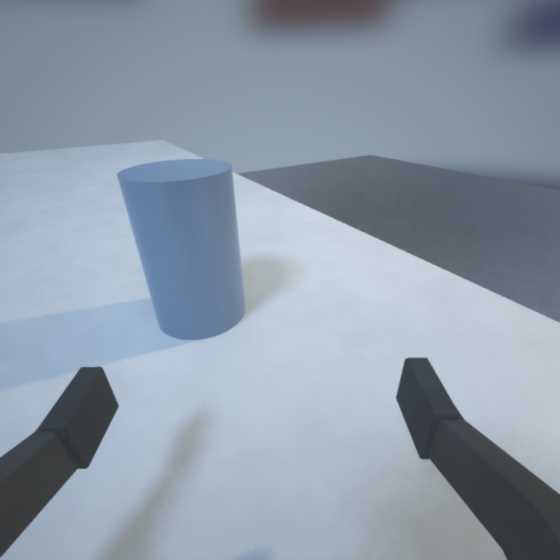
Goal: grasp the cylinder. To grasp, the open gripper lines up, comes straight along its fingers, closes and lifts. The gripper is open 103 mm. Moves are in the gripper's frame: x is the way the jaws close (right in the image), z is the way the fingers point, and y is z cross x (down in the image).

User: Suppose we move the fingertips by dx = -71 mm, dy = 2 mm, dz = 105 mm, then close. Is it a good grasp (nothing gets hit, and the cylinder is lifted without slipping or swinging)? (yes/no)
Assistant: no
